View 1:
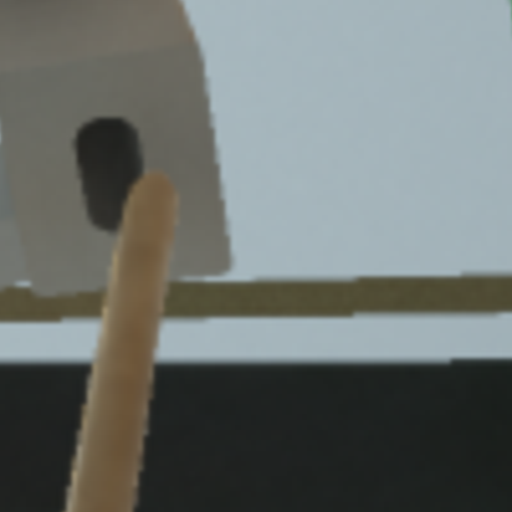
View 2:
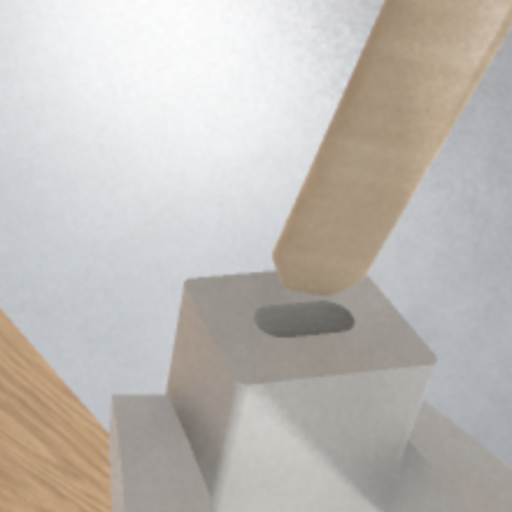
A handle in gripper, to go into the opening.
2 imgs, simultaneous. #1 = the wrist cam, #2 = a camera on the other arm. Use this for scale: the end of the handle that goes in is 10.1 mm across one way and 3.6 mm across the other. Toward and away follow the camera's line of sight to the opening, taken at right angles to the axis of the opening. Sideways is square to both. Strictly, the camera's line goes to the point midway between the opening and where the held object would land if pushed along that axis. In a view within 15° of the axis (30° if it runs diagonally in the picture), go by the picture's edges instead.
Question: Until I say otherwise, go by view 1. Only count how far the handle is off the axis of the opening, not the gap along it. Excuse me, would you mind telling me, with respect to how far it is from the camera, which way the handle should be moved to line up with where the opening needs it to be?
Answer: Nearer the camera

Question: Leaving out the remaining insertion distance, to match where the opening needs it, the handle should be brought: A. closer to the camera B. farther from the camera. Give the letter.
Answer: A

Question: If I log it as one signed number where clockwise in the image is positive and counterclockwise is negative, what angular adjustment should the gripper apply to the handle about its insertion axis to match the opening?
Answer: -18.2°

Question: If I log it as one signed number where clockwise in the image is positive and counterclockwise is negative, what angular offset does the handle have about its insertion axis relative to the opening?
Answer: 18.2°

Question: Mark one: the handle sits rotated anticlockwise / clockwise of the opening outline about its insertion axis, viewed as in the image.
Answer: clockwise

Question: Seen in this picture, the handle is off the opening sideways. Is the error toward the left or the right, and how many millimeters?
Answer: Toward the right, 2.3 mm

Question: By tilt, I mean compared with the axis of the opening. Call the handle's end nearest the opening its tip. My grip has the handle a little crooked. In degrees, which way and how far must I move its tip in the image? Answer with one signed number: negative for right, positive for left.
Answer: 13.9°
